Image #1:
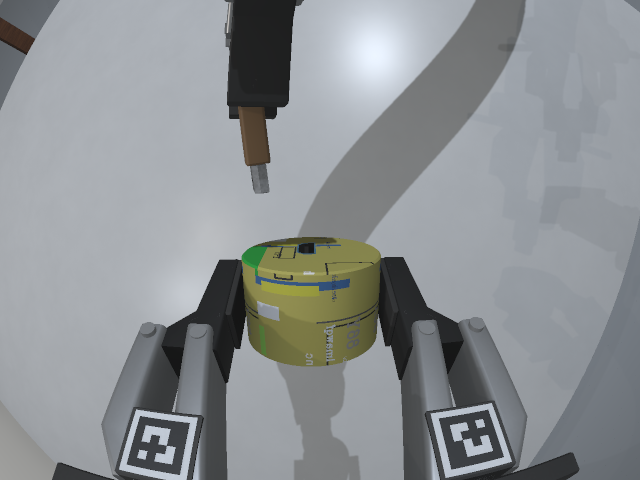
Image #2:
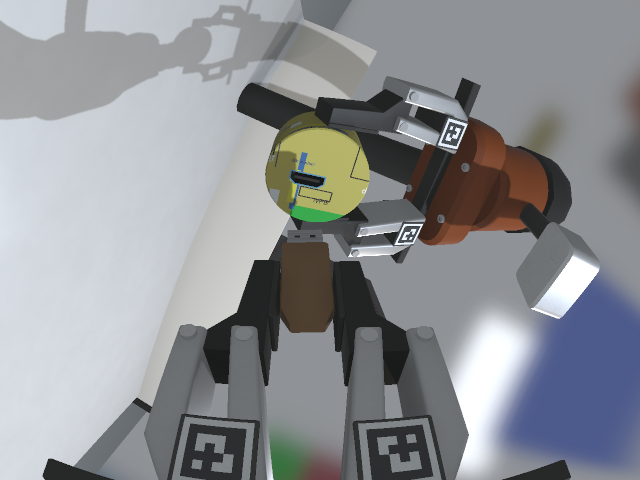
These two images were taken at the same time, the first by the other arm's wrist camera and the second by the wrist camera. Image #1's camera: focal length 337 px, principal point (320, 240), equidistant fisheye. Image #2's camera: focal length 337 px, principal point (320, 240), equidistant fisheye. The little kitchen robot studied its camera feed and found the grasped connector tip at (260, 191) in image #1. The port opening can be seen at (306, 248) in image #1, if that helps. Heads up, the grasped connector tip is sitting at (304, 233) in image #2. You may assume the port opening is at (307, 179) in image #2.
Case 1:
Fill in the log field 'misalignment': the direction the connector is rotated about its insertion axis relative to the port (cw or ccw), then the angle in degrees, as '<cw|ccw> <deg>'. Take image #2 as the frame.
ccw 12.5

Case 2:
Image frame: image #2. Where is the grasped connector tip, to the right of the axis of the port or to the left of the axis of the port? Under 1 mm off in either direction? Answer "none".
none

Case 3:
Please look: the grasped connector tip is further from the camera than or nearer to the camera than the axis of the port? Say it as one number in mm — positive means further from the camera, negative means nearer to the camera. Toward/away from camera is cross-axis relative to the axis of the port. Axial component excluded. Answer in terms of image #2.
15

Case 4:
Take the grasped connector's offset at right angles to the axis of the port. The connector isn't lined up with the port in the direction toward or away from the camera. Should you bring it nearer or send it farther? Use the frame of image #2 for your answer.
Nearer

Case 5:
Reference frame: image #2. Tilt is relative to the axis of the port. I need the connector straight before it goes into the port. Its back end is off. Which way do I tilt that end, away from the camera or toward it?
Toward the camera.

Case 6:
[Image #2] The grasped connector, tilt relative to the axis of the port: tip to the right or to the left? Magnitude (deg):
Left, 2.4°

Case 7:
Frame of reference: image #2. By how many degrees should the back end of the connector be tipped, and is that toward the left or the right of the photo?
2.4°, toward the left.
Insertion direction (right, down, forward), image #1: [0.01, 0.97, 0.22]
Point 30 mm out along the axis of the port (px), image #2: (305, 215)
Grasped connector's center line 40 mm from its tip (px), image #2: (307, 313)
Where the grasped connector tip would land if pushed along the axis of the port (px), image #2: (305, 208)
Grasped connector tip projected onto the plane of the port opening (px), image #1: (263, 250)
